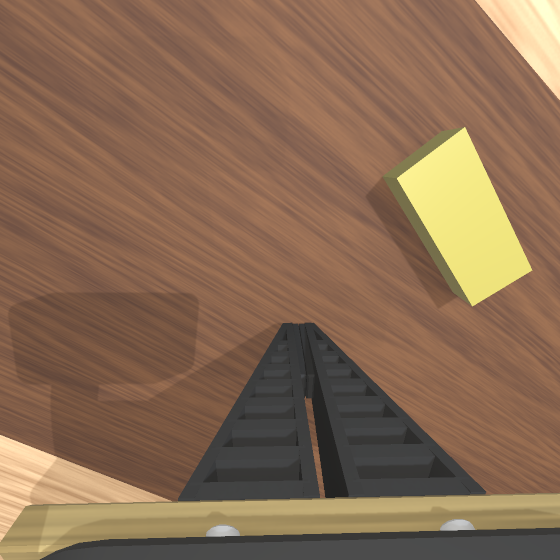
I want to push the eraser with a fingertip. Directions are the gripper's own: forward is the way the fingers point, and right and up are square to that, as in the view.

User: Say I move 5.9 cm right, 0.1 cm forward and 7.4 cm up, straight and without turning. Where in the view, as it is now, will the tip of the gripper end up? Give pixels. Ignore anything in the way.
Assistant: (509, 114)

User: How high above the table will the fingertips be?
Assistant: 0.6 cm

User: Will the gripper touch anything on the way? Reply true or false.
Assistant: true

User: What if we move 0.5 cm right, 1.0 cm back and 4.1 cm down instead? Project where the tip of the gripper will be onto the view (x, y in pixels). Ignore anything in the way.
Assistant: (309, 433)
